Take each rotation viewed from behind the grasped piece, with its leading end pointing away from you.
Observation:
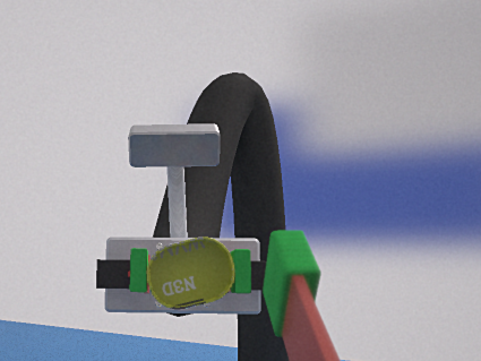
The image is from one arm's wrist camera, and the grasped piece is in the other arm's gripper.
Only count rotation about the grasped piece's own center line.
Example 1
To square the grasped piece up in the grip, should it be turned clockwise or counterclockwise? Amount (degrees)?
Counterclockwise, 14°
